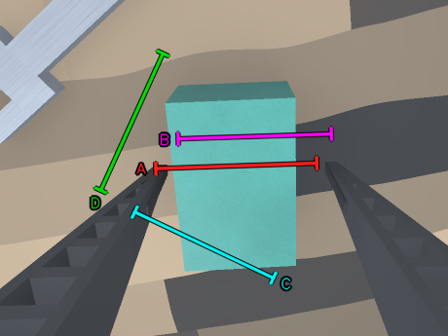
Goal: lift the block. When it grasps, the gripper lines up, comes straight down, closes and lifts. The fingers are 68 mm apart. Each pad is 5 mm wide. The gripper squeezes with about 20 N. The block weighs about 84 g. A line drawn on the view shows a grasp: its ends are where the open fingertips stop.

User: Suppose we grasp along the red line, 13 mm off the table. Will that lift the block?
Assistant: Yes.
